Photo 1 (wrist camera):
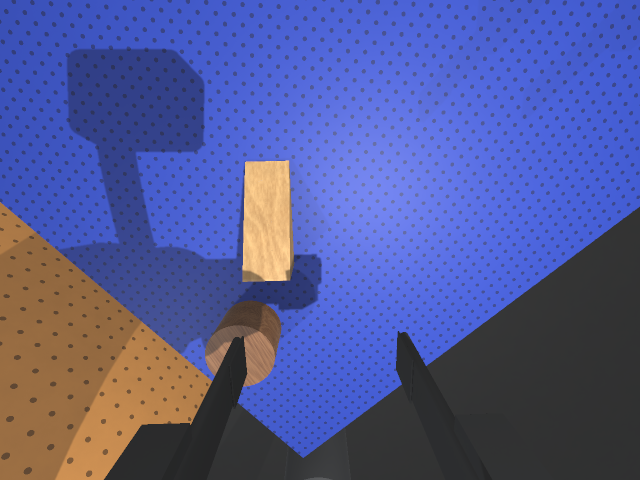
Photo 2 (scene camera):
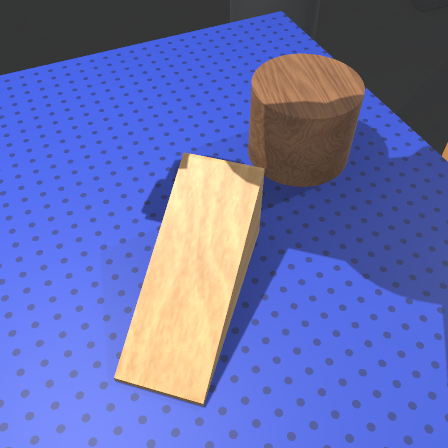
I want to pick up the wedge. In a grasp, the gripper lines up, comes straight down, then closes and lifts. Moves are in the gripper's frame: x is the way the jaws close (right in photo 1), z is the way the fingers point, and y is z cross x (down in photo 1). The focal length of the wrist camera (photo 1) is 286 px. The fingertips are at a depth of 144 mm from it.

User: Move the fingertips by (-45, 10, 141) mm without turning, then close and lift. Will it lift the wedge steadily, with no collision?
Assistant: Yes.

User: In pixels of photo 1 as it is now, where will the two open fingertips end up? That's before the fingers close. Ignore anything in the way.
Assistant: (235, 276) and (311, 274)
